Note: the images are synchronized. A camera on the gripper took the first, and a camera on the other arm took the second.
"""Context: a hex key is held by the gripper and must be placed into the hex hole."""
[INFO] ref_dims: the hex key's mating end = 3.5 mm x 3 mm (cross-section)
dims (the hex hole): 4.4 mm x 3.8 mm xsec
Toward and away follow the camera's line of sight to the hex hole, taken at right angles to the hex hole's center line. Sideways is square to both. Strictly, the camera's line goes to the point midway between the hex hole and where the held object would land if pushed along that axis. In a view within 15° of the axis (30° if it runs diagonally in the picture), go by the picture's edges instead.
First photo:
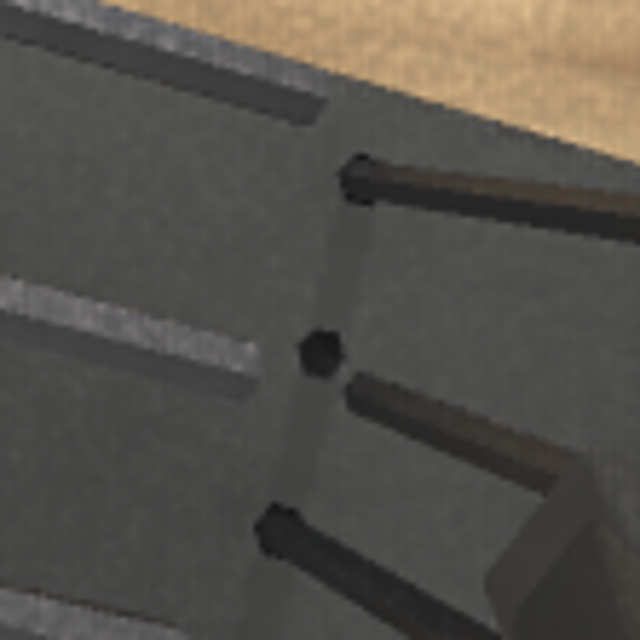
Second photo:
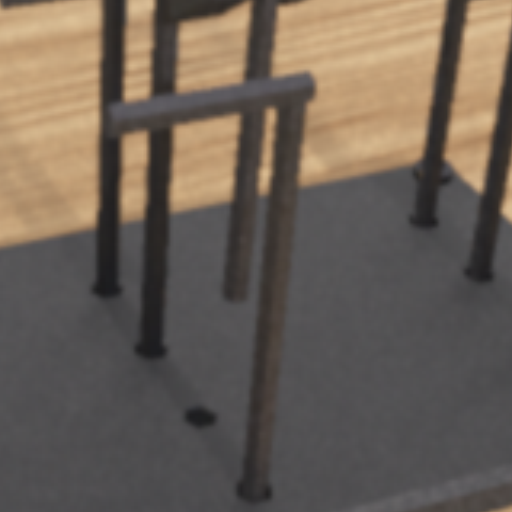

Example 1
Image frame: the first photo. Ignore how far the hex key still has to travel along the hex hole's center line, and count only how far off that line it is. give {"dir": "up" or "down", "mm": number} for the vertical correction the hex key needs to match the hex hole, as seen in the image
{"dir": "up", "mm": 1.8}
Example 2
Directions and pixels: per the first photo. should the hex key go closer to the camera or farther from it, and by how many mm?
farther from the camera, 4.1 mm
